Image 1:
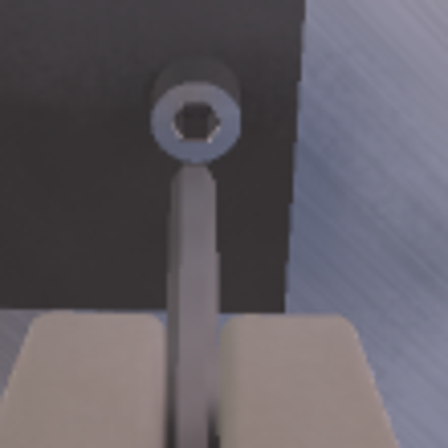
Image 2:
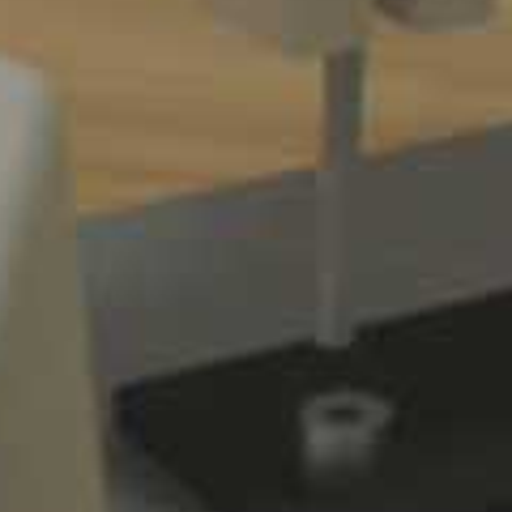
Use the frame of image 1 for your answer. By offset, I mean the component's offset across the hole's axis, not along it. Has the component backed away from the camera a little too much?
Yes
